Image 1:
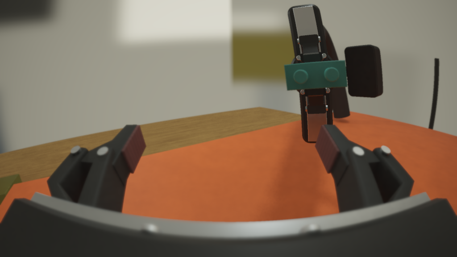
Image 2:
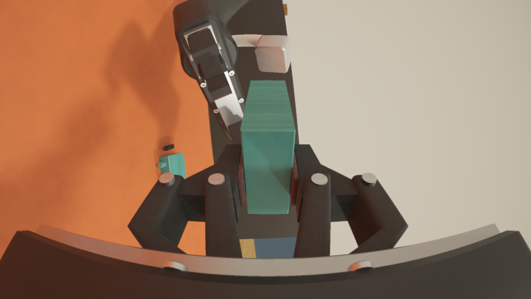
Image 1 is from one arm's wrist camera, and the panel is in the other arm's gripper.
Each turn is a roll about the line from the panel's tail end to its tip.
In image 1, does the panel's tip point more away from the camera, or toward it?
Toward
